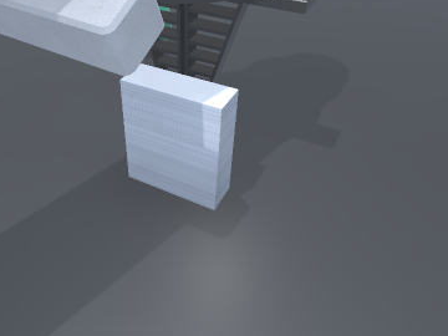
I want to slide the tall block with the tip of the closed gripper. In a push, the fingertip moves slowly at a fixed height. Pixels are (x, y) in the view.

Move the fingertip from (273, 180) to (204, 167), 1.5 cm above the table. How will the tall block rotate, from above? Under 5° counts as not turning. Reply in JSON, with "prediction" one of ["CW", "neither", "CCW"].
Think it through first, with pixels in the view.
In the view, it goes mostly left.
The center of mass is at (178, 137). Projected to the push's height, it's at (178, 163).
The push's line passes through the center of mass.
Pushing left, through the center of mass, slides it with almost no turn.
Answer: {"prediction": "neither"}
